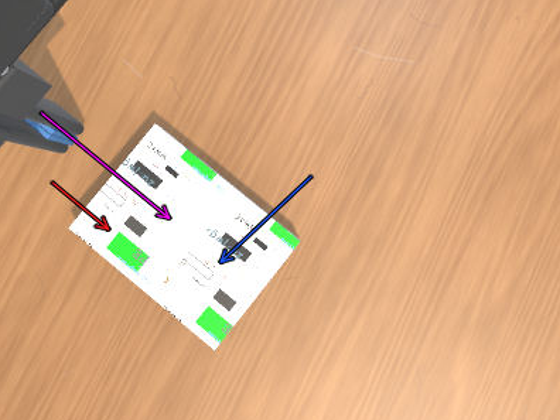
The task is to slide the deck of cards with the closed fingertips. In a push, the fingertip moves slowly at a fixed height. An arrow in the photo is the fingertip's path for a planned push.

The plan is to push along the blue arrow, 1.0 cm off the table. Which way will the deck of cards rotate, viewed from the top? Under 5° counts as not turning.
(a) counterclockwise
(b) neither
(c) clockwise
c
